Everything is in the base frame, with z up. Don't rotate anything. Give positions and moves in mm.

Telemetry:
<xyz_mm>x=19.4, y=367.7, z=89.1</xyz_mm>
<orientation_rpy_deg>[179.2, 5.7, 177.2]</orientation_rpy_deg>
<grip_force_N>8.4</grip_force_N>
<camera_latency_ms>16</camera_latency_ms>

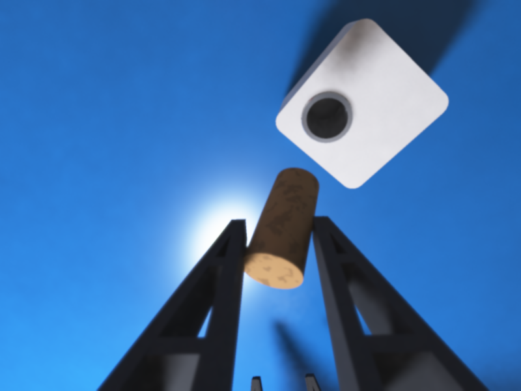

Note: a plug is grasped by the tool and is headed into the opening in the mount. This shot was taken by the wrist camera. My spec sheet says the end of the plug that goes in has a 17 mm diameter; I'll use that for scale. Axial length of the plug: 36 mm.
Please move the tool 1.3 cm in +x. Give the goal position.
x=32.4, y=367.7, z=89.1
